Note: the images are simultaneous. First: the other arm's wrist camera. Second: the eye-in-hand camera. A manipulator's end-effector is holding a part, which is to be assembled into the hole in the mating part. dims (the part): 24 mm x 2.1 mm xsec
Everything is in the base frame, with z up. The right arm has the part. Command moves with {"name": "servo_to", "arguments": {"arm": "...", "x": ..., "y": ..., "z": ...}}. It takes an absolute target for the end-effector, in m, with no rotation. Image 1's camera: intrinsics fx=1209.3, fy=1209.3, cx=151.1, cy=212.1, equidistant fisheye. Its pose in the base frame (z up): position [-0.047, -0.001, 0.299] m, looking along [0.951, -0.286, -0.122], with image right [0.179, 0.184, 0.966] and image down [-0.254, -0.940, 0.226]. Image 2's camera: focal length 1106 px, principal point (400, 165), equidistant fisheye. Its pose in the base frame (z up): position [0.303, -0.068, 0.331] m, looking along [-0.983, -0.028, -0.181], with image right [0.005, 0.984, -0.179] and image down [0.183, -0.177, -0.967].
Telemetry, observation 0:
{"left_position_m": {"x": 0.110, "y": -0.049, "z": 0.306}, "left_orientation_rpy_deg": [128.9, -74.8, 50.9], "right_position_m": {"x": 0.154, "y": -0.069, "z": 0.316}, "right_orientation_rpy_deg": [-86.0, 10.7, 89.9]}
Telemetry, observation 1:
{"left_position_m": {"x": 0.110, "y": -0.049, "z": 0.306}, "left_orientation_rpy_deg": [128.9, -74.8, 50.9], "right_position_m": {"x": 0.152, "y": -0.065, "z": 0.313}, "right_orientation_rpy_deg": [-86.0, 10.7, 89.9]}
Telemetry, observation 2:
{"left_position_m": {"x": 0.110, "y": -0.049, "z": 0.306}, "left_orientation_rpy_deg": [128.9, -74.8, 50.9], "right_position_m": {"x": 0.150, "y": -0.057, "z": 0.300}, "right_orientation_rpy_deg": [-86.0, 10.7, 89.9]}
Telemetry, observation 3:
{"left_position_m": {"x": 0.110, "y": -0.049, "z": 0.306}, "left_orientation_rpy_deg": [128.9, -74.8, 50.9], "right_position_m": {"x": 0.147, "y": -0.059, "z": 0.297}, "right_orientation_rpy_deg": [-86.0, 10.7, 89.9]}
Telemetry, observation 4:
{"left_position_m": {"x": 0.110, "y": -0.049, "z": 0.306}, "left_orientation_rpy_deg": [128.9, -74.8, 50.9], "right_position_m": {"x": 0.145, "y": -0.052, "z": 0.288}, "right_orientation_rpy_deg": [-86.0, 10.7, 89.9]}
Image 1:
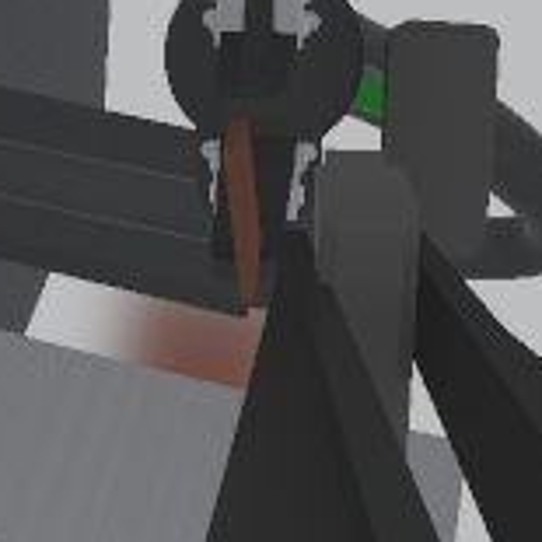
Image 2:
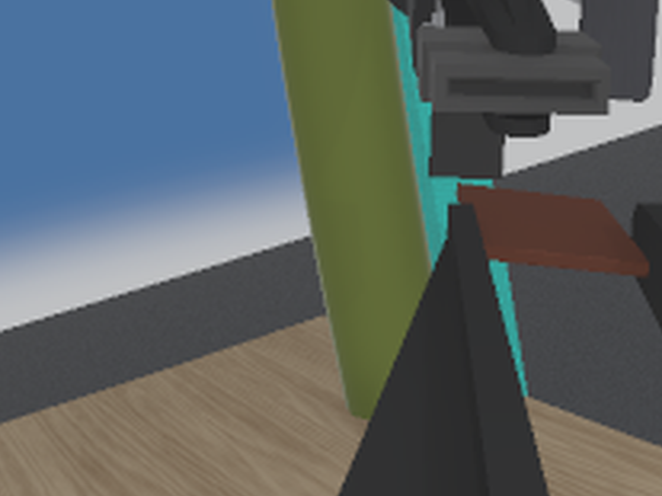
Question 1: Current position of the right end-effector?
{"x": 0.145, "y": -0.052, "z": 0.288}
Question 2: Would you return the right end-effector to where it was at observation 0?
{"name": "servo_to", "arguments": {"arm": "right", "x": 0.154, "y": -0.069, "z": 0.316}}
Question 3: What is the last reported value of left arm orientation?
[128.9, -74.8, 50.9]
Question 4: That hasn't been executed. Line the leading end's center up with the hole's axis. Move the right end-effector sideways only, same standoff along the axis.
{"name": "servo_to", "arguments": {"arm": "right", "x": 0.146, "y": -0.049, "z": 0.304}}
